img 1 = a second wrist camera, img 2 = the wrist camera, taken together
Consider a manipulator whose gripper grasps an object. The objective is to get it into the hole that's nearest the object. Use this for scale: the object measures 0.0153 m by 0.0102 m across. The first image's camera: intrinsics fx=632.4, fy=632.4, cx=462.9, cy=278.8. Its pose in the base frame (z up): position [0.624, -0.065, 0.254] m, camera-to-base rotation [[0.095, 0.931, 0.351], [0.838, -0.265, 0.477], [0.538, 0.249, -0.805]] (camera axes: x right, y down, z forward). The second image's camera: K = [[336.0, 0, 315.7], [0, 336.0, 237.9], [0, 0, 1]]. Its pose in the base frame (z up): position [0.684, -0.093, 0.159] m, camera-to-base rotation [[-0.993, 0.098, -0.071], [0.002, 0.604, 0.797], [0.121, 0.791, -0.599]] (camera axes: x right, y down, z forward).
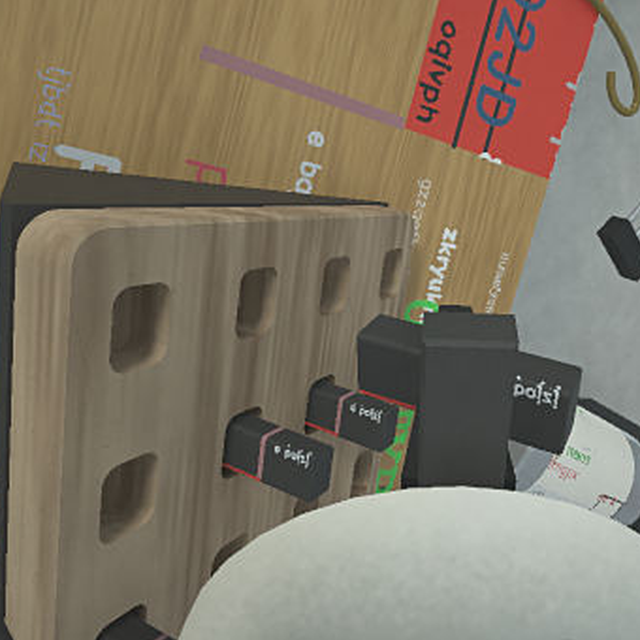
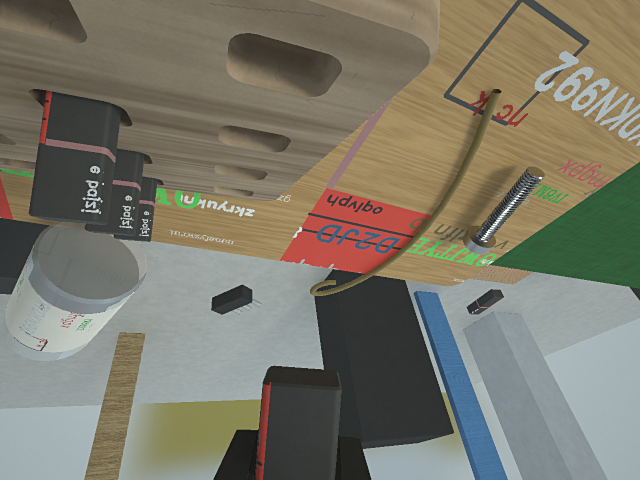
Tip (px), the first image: (368, 352)
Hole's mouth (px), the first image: (141, 327)
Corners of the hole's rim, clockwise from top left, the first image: (113, 288), (172, 280), (166, 361), (108, 378)
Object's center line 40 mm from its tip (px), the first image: (551, 405)
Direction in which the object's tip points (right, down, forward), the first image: [-0.92, -0.22, 0.32]
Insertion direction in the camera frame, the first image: [-0.90, -0.22, 0.36]
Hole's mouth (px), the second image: (283, 69)
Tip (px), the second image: (302, 375)
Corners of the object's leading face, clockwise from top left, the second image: (270, 365), (336, 370), (339, 387), (264, 381)
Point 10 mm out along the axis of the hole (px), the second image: (279, 118)
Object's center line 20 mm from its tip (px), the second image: (294, 476)
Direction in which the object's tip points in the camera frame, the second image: [0.08, -1.00, 0.05]
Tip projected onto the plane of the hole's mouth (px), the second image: (321, 90)
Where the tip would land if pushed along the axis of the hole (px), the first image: (158, 287)
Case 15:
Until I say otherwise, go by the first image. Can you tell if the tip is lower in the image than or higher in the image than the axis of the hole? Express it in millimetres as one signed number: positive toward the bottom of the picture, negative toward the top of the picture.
-11
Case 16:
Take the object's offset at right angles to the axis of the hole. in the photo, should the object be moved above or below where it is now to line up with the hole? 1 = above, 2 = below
2
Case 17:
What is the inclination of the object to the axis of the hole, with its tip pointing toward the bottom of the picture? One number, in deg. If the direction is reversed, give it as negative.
1
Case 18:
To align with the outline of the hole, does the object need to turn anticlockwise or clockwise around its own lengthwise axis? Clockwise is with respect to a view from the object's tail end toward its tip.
Clockwise
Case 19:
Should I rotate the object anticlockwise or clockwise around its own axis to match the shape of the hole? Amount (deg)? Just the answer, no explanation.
Clockwise, 18°
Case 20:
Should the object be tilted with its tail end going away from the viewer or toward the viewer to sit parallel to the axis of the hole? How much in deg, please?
Toward, 3°
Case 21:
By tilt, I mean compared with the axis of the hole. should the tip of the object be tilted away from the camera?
yes
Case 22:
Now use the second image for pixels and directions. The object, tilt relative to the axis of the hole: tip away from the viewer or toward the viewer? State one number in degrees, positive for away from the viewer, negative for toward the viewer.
-3
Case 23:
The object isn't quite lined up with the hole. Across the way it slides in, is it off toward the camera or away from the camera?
away
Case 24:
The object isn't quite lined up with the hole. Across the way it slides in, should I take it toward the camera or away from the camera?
toward
